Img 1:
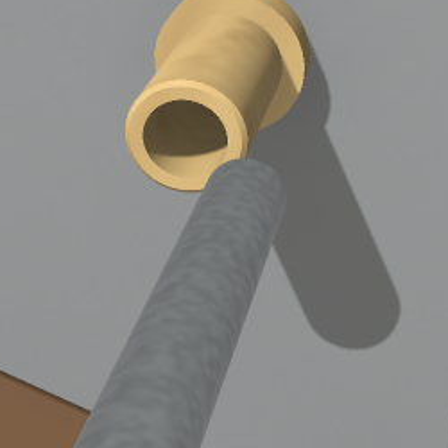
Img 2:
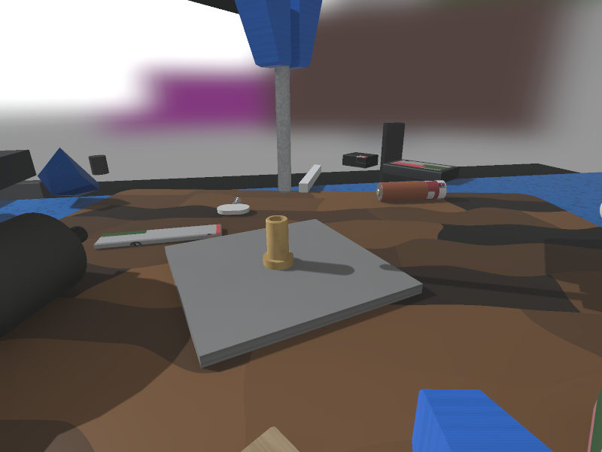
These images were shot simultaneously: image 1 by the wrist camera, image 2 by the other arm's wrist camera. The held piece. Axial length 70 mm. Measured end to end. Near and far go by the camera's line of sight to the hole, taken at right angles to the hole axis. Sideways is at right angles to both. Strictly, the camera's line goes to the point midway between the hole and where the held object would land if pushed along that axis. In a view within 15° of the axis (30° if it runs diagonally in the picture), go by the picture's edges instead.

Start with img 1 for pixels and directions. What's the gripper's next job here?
Shift the held piece 5.8 mm left and 3.7 mm farther from the camera. Then guide it straight in.
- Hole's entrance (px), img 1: [185, 139]
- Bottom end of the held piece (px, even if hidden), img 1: [248, 189]
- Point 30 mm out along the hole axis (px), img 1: [63, 345]
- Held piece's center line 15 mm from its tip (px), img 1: [203, 296]
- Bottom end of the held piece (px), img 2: [284, 191]
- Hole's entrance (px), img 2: [276, 218]
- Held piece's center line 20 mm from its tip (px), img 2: [283, 145]
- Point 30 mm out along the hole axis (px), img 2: [274, 147]
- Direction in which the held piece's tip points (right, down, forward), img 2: [0.00, 0.94, 0.35]
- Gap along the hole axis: 10.2 mm
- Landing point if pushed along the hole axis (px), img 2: [285, 214]
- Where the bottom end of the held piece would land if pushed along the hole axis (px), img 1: [272, 134]
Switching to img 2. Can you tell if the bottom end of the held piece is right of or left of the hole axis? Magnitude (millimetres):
3.8 mm right
